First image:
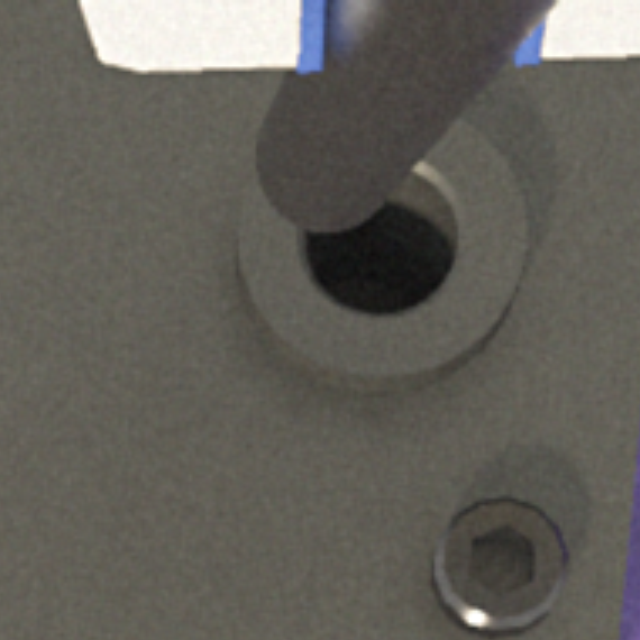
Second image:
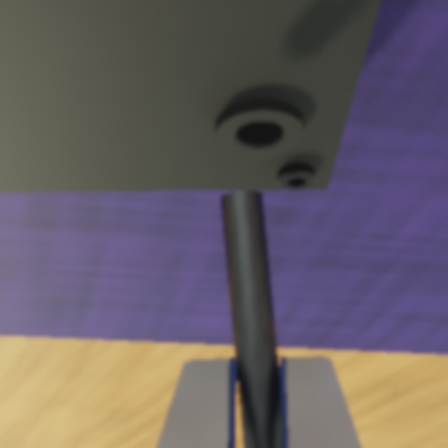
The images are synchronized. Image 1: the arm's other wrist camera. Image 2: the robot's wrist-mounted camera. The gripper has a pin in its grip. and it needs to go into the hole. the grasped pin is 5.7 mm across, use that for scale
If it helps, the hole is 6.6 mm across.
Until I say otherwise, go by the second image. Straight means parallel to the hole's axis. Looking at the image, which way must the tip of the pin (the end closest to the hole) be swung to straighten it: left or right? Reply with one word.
right
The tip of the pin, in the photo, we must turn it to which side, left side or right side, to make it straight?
right
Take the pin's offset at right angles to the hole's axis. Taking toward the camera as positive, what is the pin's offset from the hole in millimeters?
-1 mm
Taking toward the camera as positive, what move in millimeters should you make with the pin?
1 mm
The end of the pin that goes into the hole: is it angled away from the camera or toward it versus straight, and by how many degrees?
Toward the camera, 19°
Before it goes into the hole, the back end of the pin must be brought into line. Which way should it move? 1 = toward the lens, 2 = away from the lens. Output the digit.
1
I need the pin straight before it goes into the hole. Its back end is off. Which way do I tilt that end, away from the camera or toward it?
Toward the camera.
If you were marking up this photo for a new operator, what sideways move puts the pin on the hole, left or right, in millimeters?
Right, 3 mm
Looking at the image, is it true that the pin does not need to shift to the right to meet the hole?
No
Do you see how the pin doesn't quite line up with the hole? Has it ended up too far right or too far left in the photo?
It's ended up too far left.
